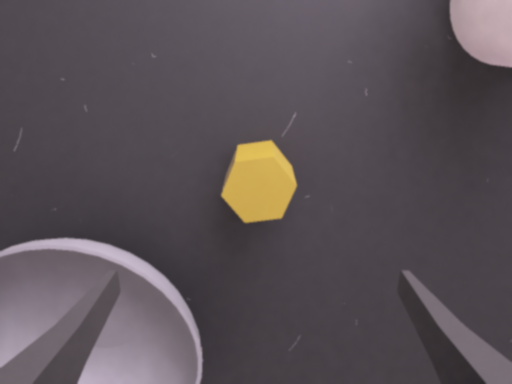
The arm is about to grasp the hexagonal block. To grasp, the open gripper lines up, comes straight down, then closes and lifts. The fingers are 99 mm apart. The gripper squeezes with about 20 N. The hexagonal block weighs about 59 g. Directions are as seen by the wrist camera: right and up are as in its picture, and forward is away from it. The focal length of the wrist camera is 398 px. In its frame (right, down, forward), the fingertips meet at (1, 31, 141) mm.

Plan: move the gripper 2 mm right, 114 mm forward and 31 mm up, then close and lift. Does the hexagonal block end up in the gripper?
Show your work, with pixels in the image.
Open fingertips: (182, 192) and (337, 191)
Their height above the table: 44 mm
Way in: clear.
Between the pads: nothing. They close 2 mm short of it.
Answer: No.

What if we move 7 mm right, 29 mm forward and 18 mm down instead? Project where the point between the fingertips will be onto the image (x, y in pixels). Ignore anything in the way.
(273, 307)

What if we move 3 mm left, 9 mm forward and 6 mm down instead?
(251, 292)

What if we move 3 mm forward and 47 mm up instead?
(258, 148)

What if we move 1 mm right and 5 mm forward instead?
(260, 277)
